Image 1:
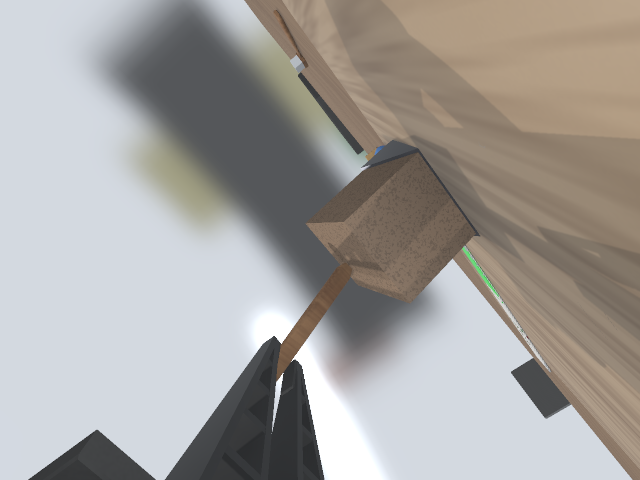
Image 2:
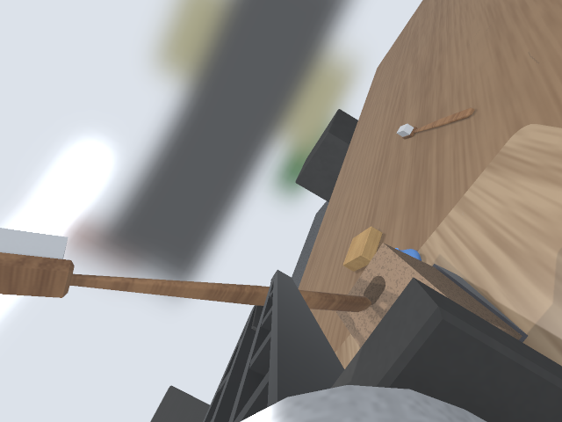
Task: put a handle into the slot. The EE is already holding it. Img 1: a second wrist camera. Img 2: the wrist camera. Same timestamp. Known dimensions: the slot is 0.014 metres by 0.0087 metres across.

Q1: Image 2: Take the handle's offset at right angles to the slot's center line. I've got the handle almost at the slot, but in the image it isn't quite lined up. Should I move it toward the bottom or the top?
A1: top
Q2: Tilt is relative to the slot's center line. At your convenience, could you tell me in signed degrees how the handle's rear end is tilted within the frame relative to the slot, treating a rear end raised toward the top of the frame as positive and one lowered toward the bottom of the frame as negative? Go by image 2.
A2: -10°
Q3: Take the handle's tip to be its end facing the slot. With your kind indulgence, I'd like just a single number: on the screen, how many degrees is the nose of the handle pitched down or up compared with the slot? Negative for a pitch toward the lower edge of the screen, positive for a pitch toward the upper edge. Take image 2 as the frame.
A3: +10°
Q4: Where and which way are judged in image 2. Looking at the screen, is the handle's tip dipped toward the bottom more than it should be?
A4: No
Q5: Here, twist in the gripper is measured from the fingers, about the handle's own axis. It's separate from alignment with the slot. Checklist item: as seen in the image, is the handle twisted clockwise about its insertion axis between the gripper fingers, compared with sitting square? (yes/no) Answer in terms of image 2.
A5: Yes
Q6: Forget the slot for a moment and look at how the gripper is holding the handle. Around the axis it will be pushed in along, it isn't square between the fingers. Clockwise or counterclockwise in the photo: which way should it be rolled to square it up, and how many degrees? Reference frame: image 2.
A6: counterclockwise, 16 degrees
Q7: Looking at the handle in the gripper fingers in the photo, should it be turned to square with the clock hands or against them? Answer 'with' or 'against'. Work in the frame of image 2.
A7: against
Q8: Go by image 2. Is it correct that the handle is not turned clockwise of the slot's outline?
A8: No
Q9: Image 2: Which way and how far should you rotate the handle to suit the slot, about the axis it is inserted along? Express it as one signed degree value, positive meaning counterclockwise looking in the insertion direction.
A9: +17°
